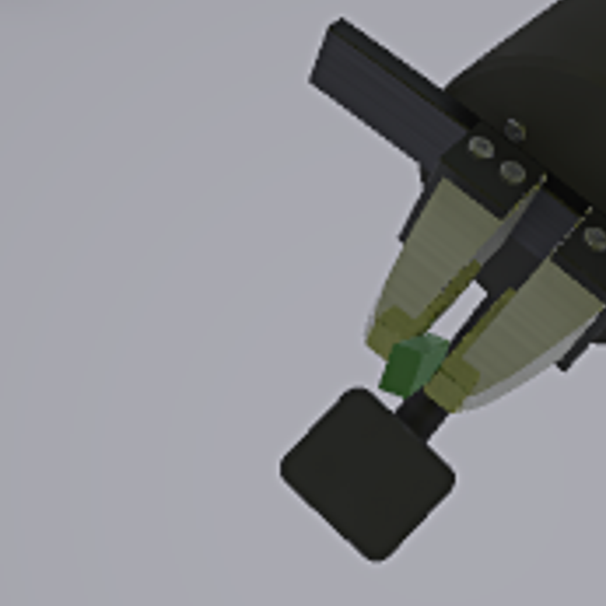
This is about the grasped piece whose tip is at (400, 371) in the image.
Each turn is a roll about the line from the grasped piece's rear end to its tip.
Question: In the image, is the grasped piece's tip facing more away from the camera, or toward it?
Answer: Toward
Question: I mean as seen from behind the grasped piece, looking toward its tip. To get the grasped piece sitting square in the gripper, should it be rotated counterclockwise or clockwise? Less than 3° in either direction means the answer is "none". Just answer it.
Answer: Counterclockwise
